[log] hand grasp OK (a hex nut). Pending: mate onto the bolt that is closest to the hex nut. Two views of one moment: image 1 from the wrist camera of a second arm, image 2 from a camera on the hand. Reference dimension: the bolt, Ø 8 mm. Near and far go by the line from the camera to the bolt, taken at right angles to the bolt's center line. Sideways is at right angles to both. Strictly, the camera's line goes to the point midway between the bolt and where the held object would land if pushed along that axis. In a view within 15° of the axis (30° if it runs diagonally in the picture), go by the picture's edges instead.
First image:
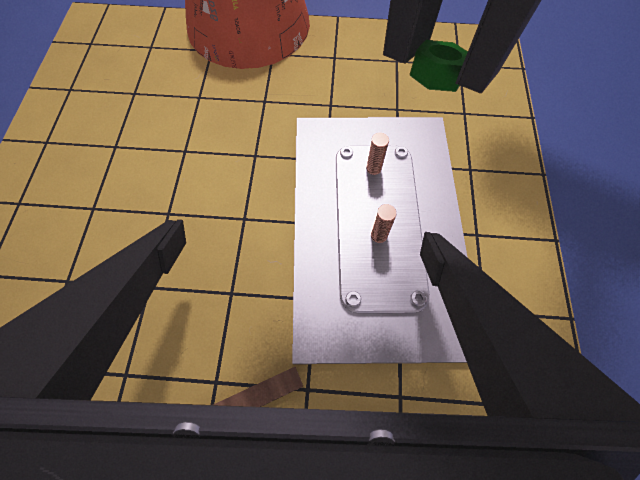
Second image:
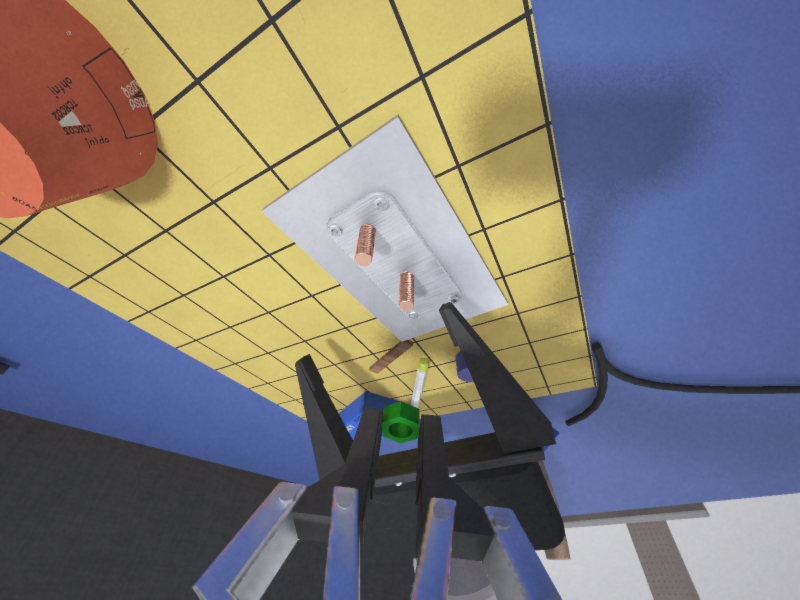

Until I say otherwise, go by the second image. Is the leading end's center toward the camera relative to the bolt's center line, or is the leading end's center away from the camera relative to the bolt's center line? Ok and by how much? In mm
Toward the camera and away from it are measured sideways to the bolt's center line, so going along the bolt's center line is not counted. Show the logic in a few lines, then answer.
The second image: leading end at (401, 414), bolt at (406, 306)
The first image: leading end at (436, 78), bolt at (387, 212)
Let g be the gap along the axis, d the offset away from the second image's camera, and s the offset to the right in the second image
s ≈ -1.0 mm
In the second image it looks 39.2 mm out along the axis: 0.75 g + 0.66 d = 39.2
In the first image it looks 36.9 mm out along the axis: 0.5 g - 0.85 d - 0.17 s = 36.9
Solving: g = 59.5 mm, d = -8.2 mm
Answer: Toward, 8.2 mm
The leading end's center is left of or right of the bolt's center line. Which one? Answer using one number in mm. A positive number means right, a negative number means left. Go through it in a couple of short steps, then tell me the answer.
Leading end at (401, 414), bolt at (406, 306)
Gap along the axis ≈ 59.5 mm
Pushed straight on, it lands at (404, 294)
Its miss has a component of 2.0 px left
Scale that way ≈ 2.02 px/mm
Offset = 2.0 / 2.02 = 1.0 mm
Answer: -1.0
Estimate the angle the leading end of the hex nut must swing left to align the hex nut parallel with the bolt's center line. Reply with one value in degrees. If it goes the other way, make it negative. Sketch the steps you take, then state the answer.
Leading end at (401, 414)
10 mm back along its center line: (399, 438)
If it were straight, that would be at (401, 442)
The difference has a component of 1.7 px left
At about 2.95 px/mm, that's 1.7 / 2.95 = 0.6 mm
Its back end leans asin(0.6 / 10) = 3° that way, so its leading end points right
Answer: 3
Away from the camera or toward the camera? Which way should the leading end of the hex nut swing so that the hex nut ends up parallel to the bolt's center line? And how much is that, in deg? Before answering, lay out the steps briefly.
Leading end at (401, 414)
10 mm back along its center line: (399, 438)
If it were straight, that would be at (401, 442)
The difference has a component of 2.9 px toward the camera
At about 1.04 px/mm, that's 2.9 / 1.04 = 2.8 mm
Its back end leans asin(2.8 / 10) = 16° that way, so its leading end points away from the camera
Answer: Toward, 16 degrees
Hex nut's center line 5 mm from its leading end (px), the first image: (443, 59)
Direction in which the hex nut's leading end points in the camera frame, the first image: [-0.10, 0.63, 0.77]
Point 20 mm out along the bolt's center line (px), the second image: (405, 338)
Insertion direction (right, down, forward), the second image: [0.02, -0.74, 0.67]
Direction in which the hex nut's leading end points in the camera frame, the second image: [0.08, -0.52, 0.85]
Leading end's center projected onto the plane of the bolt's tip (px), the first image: (394, 195)
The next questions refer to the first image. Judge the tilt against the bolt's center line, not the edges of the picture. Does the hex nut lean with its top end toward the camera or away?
away
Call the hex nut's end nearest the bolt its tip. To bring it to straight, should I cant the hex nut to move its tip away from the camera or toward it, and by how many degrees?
Tip away from the camera, 17°
